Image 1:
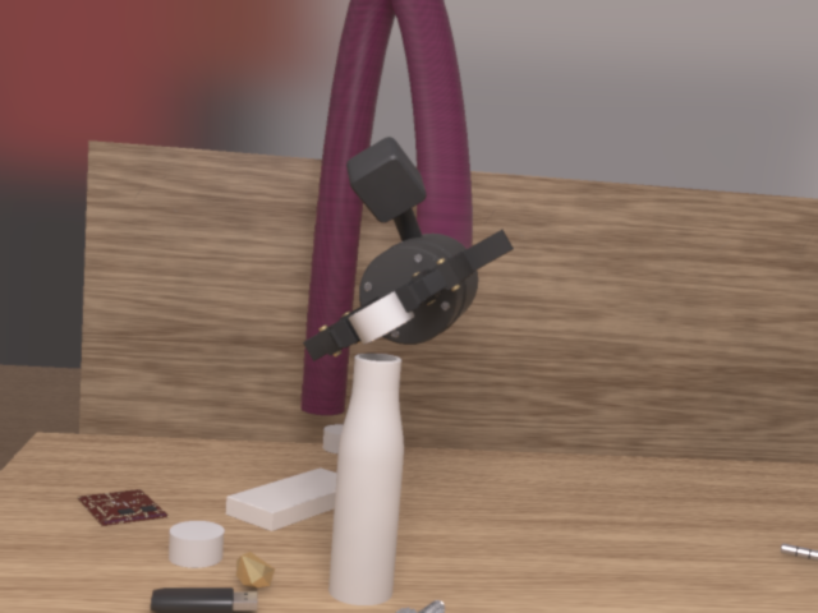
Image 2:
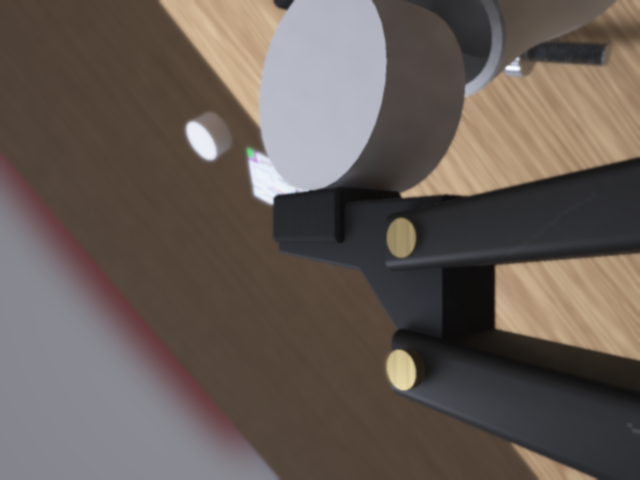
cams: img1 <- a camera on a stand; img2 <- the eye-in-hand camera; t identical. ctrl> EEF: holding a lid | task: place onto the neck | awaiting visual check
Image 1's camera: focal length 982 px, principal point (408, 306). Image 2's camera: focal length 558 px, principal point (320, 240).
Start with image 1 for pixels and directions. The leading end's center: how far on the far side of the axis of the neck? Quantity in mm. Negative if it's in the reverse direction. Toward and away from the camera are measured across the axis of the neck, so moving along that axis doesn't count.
-3.1
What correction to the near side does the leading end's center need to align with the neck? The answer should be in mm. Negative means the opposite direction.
-3.1
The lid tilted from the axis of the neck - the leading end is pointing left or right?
Right
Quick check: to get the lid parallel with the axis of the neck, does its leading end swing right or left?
Left
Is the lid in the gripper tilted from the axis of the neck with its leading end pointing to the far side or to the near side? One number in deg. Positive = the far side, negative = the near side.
-7
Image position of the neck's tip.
(378, 357)
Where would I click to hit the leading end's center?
(389, 330)
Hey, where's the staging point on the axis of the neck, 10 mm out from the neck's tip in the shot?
(379, 338)
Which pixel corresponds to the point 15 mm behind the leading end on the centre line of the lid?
(374, 304)
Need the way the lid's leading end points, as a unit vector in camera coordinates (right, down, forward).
[0.49, 0.87, 0.02]
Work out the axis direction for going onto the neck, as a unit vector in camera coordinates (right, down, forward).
[-0.08, 0.99, 0.13]
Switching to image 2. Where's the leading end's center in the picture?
(391, 103)
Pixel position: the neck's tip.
(438, 34)
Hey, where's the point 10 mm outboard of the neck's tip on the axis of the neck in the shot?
(405, 57)
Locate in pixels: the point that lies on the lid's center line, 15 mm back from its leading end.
(318, 88)
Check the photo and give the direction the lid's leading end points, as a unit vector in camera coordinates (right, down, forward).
[0.79, 0.00, 0.62]
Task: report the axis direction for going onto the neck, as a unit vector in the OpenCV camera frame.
[0.63, -0.57, 0.52]
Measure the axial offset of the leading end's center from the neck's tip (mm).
15.1 mm
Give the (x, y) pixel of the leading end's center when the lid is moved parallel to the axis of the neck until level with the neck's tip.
(440, 66)
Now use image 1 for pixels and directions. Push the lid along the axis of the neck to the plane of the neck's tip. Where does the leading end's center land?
(387, 359)
